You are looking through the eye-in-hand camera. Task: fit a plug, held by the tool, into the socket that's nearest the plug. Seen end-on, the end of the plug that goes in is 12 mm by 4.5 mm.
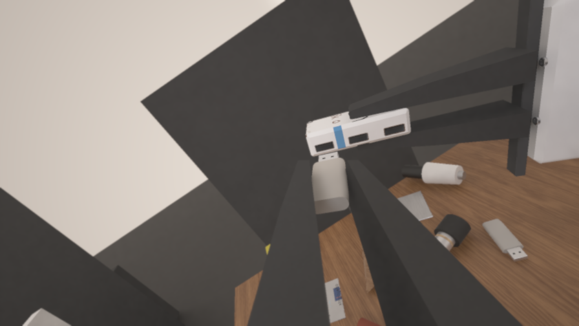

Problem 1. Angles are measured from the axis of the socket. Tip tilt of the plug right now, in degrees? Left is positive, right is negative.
-3.0°

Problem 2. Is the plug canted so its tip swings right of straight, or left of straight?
Right

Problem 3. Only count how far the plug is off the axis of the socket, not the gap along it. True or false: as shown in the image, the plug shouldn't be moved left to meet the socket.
False

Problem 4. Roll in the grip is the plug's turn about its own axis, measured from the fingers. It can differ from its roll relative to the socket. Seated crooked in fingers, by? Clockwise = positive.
-16.3°

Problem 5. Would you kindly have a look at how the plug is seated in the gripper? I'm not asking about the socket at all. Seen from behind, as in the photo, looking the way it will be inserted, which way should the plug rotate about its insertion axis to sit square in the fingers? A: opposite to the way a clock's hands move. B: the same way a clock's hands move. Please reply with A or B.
B

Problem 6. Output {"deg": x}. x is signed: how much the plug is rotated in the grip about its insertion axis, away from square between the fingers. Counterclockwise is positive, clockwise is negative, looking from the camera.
{"deg": 16.3}
